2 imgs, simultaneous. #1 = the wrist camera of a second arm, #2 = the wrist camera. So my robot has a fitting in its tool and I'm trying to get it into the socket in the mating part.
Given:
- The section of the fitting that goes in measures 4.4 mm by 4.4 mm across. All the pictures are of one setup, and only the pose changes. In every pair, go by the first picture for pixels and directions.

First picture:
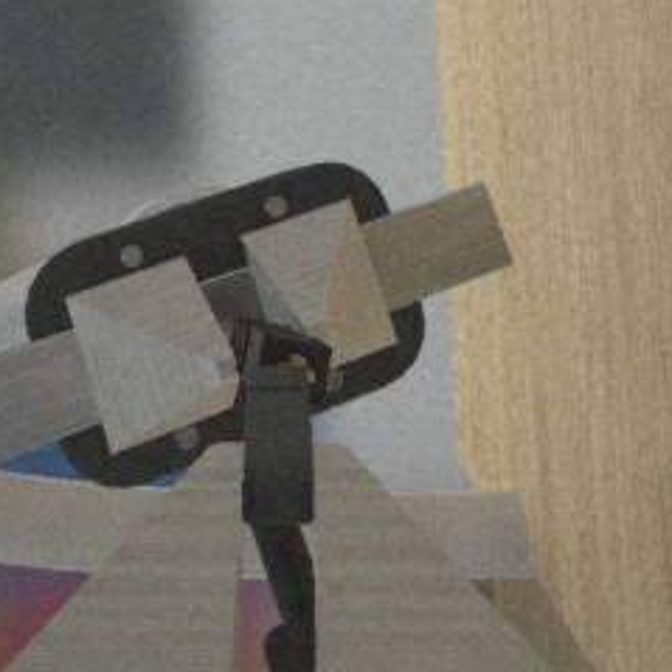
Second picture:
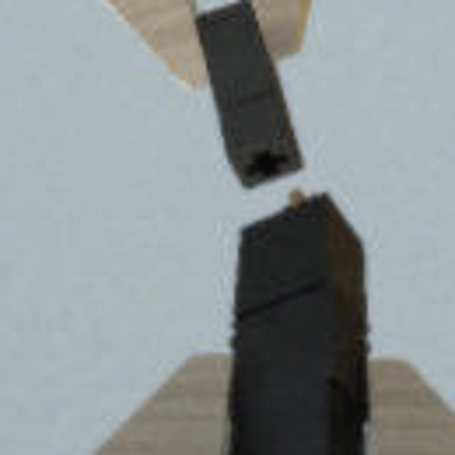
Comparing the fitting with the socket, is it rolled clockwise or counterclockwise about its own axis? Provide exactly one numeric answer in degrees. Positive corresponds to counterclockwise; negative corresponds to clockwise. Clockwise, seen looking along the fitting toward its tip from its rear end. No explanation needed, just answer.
13
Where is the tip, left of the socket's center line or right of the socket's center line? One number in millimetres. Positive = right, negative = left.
3
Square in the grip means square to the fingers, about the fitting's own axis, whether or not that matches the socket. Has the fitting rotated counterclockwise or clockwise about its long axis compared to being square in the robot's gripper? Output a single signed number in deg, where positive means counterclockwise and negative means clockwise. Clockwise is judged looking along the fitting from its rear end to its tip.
30
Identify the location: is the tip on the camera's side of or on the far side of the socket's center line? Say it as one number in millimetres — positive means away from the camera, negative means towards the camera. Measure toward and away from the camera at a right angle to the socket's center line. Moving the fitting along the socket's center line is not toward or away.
2
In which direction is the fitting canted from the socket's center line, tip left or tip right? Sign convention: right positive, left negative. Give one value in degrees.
10
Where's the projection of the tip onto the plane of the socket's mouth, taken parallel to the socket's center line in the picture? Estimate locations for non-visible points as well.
(301, 402)
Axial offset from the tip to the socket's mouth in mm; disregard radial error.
8 mm

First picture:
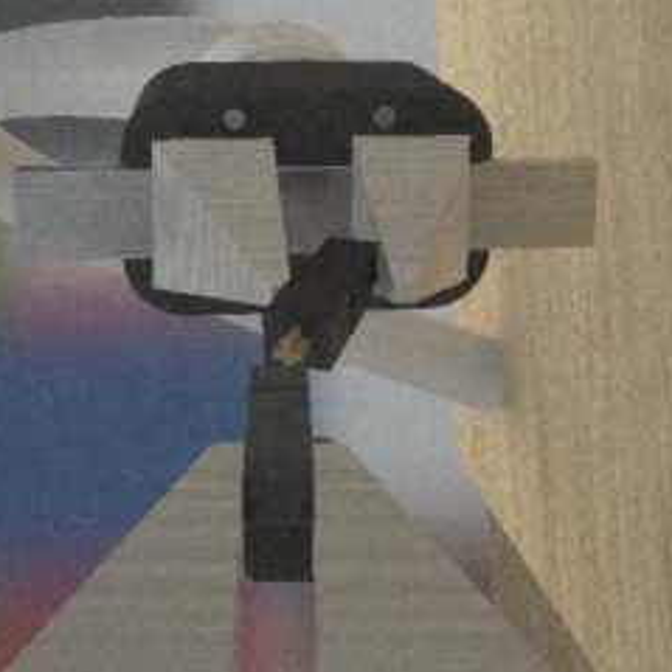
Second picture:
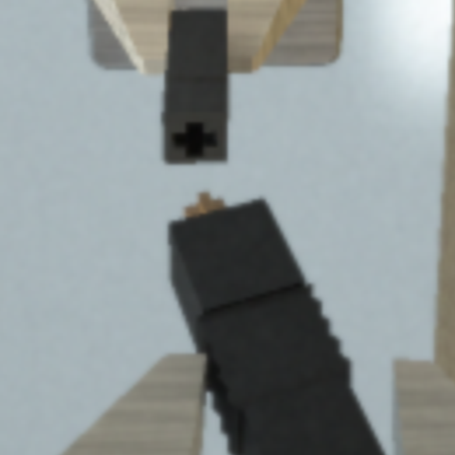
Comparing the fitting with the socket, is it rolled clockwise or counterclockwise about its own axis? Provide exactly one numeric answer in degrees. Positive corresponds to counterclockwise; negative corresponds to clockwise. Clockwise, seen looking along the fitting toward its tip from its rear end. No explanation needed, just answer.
0
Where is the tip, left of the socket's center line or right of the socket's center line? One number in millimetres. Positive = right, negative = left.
1
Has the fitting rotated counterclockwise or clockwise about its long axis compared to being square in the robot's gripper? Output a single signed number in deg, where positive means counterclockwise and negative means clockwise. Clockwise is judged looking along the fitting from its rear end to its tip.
0
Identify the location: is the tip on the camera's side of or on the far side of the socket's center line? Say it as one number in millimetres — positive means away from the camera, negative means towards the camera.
1
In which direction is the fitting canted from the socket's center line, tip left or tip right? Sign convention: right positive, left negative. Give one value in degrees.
-18
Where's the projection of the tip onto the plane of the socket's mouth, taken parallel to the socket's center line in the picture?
(287, 398)
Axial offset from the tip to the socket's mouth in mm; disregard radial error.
13 mm

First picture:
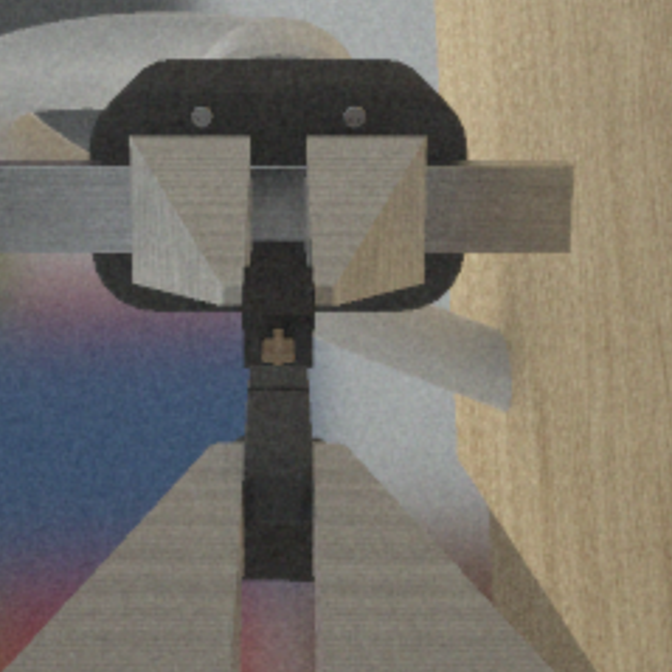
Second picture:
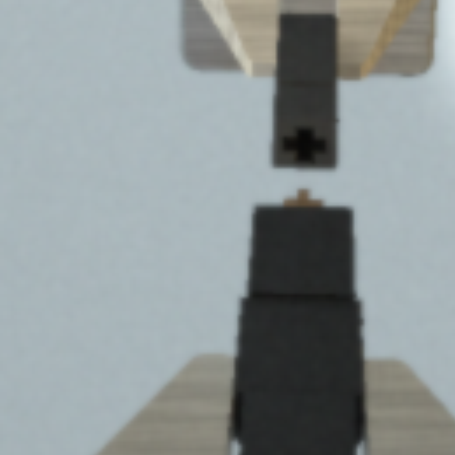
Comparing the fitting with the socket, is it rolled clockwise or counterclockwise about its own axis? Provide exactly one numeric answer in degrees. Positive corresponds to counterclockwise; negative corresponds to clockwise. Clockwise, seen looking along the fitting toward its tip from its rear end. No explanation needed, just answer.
0
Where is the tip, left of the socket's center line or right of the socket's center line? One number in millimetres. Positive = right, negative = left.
0
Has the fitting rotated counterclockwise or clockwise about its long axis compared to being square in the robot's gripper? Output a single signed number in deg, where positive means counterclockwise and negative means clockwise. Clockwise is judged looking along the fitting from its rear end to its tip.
0
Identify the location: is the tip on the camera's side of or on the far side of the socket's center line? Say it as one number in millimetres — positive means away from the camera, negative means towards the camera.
0
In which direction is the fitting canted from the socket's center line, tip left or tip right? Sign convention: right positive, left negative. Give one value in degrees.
0
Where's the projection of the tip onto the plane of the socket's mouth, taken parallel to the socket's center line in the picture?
(278, 391)
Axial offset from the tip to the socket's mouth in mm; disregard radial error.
10 mm
